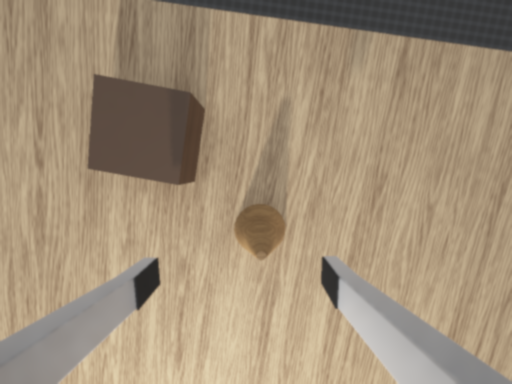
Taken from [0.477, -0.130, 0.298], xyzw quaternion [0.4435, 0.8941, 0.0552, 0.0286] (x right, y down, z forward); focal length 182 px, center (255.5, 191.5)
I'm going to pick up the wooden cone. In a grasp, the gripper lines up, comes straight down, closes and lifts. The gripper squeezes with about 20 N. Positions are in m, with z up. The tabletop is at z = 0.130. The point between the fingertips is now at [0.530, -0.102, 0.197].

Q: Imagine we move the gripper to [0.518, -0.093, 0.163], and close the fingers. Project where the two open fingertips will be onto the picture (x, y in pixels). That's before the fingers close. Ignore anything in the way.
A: [201, 240] and [324, 239]

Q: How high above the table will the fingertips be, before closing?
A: 0.033 m

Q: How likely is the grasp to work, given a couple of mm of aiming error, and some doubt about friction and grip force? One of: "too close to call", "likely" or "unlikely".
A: likely

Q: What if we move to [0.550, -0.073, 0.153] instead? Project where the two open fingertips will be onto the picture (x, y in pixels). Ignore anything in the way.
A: [202, 278] and [313, 277]
